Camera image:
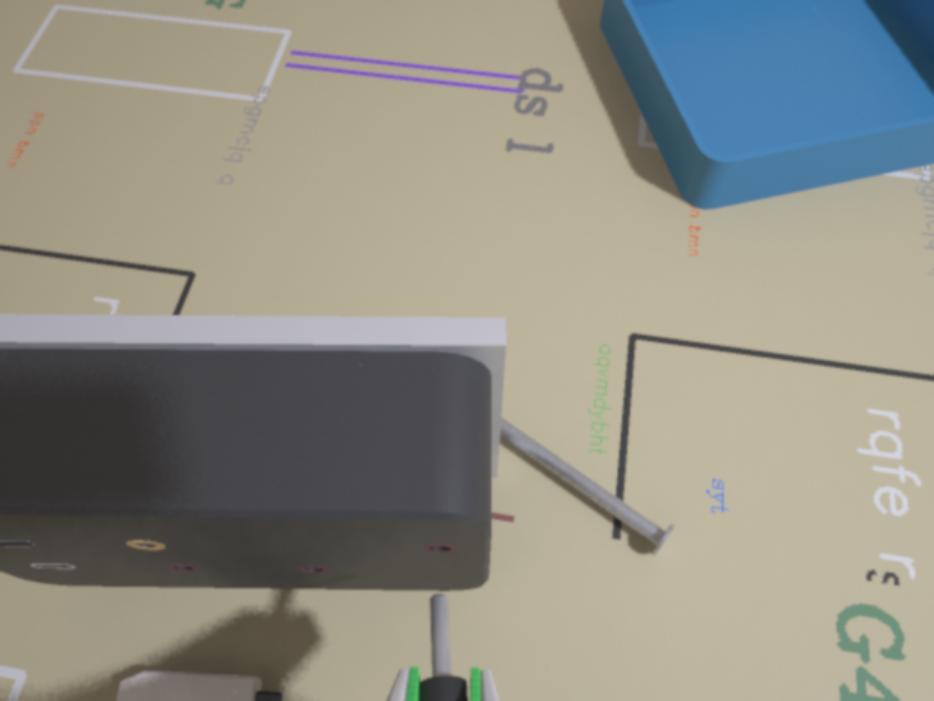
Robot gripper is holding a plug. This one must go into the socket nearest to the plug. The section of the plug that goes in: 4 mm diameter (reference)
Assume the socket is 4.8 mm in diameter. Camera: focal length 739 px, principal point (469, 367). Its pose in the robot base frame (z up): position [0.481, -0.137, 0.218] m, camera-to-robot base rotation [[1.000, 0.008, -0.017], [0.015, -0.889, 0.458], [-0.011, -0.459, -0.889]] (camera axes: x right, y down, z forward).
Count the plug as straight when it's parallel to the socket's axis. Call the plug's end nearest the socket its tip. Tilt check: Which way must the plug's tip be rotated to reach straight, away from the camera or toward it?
The tip must be rotated 14° toward the camera.

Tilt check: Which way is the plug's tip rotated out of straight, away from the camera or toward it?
The tip is rotated 14° away from the camera.

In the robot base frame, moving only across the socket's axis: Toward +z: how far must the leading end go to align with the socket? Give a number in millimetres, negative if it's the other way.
1.0

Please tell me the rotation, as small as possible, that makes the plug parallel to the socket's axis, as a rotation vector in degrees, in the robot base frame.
[14, 0, -5]

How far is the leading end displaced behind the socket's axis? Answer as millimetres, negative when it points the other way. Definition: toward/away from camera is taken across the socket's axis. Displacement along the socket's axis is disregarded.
1.0

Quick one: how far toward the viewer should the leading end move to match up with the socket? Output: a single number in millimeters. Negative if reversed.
1.0

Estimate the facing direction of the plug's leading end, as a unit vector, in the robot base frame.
[-0.08, 0.97, -0.24]

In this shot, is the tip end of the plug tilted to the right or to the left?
It's tilted to the left.

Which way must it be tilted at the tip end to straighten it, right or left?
right
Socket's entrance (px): (440, 548)
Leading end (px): (438, 596)
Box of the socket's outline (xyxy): [429, 545, 451, 551]
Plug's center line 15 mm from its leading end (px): (441, 668)
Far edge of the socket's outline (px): (440, 551)
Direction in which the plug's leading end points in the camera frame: [-0.07, -0.75, 0.66]
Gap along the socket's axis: 9.9 mm
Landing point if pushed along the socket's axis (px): (440, 549)
